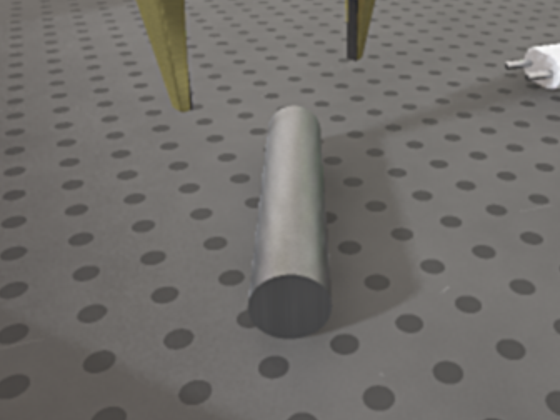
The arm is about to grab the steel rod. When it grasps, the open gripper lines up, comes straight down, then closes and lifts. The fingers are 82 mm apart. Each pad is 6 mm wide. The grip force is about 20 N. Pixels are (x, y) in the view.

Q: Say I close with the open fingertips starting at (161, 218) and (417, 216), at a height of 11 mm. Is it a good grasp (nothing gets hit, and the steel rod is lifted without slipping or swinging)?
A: Yes.
